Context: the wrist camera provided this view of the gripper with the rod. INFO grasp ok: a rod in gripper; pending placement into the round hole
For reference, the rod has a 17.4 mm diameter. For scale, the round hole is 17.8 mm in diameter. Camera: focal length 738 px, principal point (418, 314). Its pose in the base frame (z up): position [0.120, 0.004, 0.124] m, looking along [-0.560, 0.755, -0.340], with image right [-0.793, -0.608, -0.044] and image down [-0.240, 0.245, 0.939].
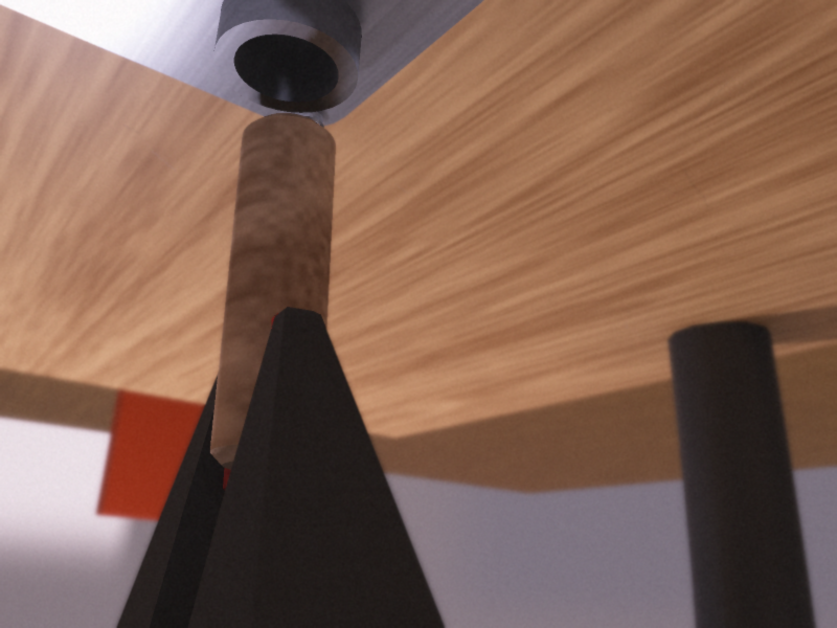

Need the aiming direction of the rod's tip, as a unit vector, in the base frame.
[0.02, 0.04, -1.00]
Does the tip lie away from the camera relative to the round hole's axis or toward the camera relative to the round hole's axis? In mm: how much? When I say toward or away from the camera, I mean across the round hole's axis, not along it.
away, 14.5 mm
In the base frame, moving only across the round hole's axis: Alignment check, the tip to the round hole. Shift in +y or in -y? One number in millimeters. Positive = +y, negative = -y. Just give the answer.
-12.4
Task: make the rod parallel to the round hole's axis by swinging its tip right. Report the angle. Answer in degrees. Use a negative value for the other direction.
2
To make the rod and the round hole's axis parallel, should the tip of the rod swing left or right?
right
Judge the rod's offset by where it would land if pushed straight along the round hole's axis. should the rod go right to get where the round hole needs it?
no
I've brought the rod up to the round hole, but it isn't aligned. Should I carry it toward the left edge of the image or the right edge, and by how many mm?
The left edge, 1.9 mm
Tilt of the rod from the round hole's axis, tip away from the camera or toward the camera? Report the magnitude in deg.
away, 1°
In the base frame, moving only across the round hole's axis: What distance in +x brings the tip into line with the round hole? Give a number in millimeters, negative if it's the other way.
7.6
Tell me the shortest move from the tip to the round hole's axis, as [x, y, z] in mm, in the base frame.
[7.6, -12.4, 0.0]
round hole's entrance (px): (286, 70)
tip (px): (290, 134)
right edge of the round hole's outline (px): (338, 79)
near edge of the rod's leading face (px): (292, 113)
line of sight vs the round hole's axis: 53°
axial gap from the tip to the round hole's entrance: 3.3 mm
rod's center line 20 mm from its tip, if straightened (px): (278, 229)
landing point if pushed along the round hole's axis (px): (291, 119)
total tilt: 3°
